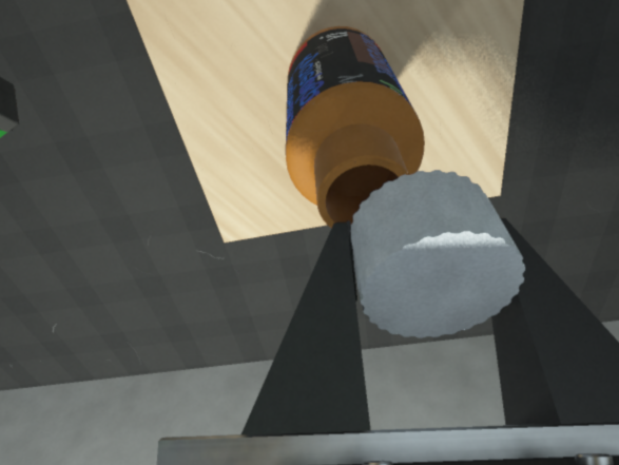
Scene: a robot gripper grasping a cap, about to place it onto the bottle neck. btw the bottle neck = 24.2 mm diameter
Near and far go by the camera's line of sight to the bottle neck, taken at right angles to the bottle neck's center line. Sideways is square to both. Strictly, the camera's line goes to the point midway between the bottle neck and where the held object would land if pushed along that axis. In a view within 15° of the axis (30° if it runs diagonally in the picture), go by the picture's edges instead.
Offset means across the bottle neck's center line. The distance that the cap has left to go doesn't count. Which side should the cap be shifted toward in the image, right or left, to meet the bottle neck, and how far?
Left, 10 mm
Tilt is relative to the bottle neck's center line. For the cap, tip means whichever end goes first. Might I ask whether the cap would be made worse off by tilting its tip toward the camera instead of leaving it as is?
Yes
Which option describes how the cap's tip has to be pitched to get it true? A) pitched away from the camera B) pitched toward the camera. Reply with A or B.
A
